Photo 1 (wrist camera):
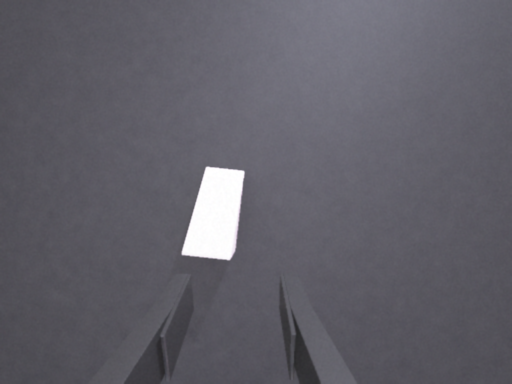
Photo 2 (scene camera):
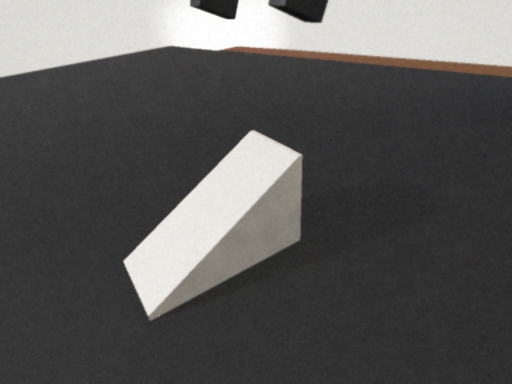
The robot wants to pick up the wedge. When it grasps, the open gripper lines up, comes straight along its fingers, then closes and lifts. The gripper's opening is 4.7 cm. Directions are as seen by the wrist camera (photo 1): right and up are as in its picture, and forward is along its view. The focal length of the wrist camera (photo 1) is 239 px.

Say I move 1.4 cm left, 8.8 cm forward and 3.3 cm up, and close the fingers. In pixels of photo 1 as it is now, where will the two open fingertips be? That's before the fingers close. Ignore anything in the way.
(203, 214) and (255, 214)

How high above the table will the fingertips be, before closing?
1.2 cm

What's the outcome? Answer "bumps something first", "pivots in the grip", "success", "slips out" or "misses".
bumps something first

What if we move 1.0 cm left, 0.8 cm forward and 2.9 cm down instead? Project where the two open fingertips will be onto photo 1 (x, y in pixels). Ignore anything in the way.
(179, 335) and (261, 334)

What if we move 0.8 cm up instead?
(192, 277) and (279, 276)

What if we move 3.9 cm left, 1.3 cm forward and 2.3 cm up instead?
(132, 243) and (211, 242)

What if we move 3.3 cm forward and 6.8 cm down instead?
(205, 371) and (274, 370)
